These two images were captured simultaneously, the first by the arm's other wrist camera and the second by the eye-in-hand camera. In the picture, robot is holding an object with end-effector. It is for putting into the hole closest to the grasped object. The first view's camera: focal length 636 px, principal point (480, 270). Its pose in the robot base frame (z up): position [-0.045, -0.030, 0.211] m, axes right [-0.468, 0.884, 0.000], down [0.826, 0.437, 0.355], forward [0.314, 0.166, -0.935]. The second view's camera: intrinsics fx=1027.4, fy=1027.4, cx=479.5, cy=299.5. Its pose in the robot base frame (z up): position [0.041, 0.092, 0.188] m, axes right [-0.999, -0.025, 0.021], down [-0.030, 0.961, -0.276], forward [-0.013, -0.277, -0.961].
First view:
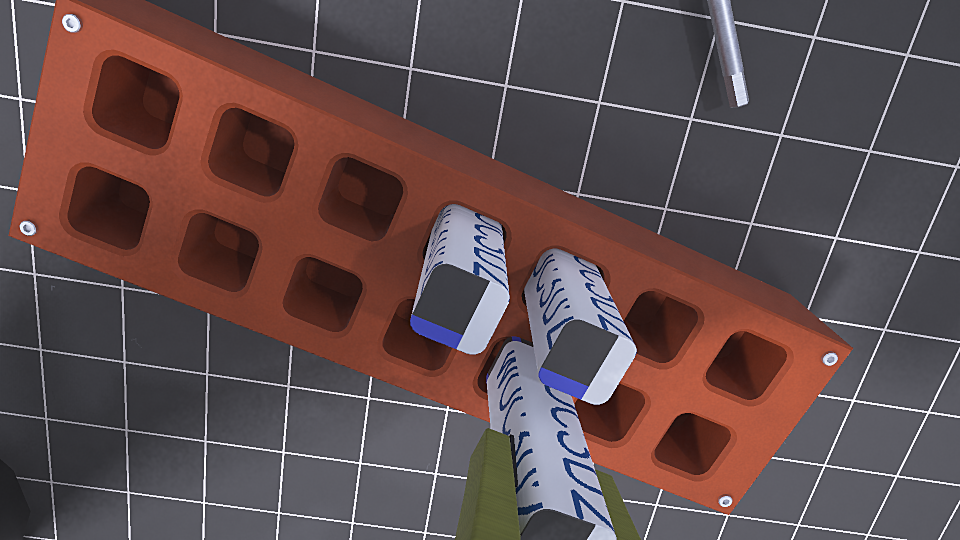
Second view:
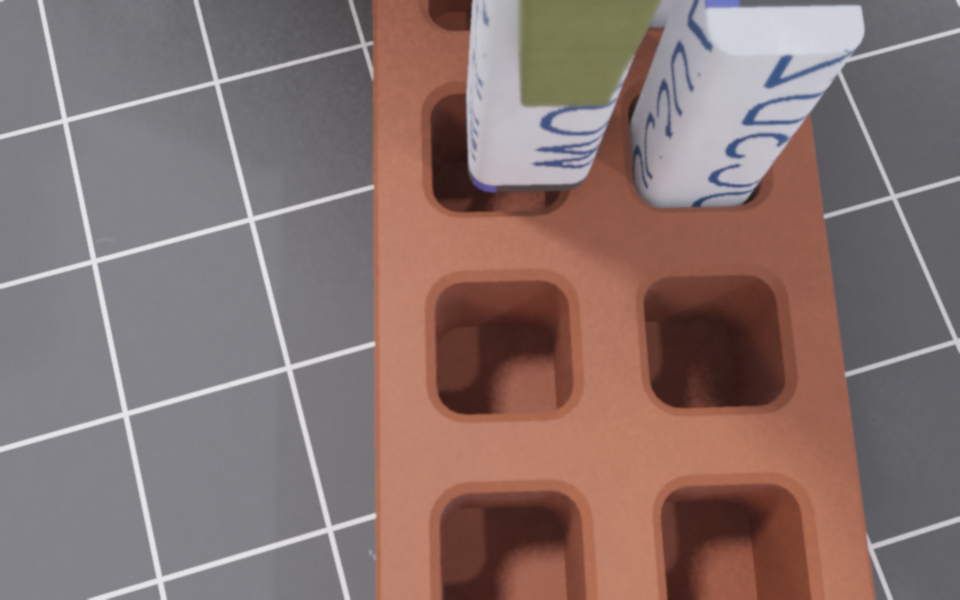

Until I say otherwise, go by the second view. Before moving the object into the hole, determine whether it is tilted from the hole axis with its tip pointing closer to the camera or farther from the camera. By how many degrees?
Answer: 2° farther

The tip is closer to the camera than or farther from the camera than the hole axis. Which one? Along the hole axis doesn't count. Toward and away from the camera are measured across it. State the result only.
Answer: farther

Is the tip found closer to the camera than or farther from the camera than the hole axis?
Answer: farther

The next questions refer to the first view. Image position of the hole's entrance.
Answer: (516, 375)

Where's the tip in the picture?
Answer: (522, 368)

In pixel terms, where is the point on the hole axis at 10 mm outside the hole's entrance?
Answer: (518, 393)

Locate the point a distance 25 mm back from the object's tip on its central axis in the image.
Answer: (532, 416)

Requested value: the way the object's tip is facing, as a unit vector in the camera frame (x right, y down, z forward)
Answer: [-0.04, -0.35, 0.94]

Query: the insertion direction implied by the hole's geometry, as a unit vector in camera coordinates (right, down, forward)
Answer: [0.00, -0.36, 0.93]

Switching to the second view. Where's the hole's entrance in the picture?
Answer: (495, 147)

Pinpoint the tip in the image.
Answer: (526, 135)

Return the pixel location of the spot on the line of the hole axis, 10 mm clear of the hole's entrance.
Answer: (498, 118)

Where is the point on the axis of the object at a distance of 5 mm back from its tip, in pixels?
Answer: (529, 122)

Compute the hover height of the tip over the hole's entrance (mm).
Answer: 3.2

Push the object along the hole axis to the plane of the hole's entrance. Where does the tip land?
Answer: (525, 144)

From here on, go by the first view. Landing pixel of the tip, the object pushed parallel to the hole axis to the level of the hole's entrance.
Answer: (522, 363)

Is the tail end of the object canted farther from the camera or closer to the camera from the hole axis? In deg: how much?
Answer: 0°
